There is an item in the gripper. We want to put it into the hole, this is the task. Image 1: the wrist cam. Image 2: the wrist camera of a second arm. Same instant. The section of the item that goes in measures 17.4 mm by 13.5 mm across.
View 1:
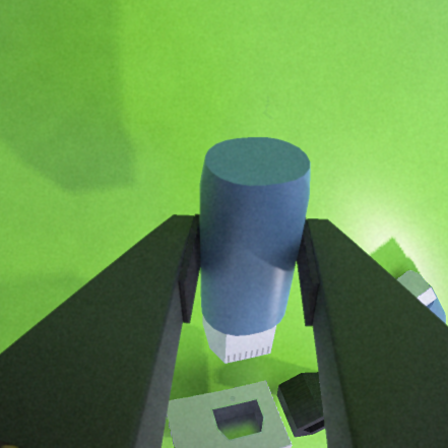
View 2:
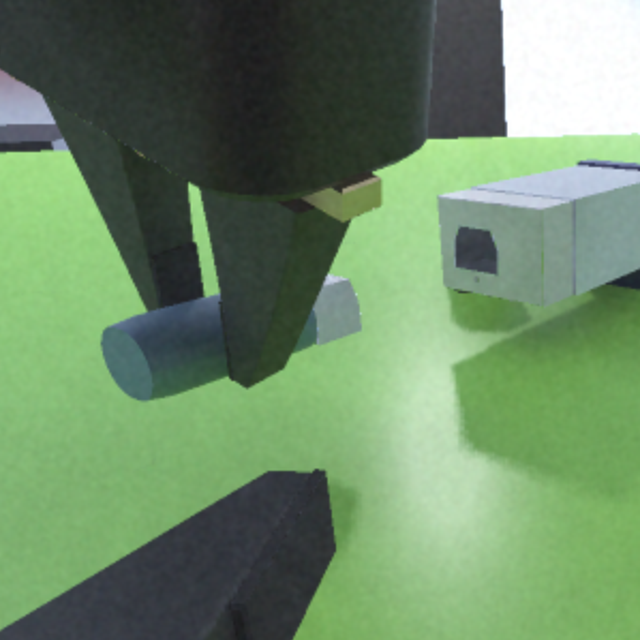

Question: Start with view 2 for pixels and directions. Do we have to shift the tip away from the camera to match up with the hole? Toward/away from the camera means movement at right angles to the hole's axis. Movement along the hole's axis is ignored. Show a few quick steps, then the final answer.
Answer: View 2: tip at [337, 300], hole at [475, 249]
View 1: tip at [240, 338], hole at [239, 420]
Let g be the gap along the axis, d the offset away from view 2's camera, and s the offset downward in view 2
s ≈ 2.2 mm
In view 2 it looks 38.8 mm out along the axis: 0.68 g + 0.73 d = 38.8
In view 1 it looks -2.5 mm across the axis (right is positive): 0.73 d - 0.68 s = -2.5
Solving: g = 58.5 mm, d = -1.4 mm
Answer: Yes
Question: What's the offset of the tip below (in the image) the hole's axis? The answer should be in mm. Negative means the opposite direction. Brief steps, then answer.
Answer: Tip at [337, 300], hole at [475, 249]
Gap along the axis ≈ 58.4 mm
Pushed straight in, it lands at [480, 255]
Its miss has a component of 7.1 px down in the image
Scale that way ≈ 3.18 px/mm
Offset = 7.1 / 3.18 = 2.2 mm
Answer: 2.2
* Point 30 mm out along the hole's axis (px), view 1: [244, 387]
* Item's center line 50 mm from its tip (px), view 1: [255, 184]
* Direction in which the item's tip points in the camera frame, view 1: [-0.08, 0.84, 0.54]
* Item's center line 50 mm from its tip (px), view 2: [151, 356]
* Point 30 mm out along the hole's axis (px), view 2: [408, 269]
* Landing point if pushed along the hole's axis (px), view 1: [233, 417]
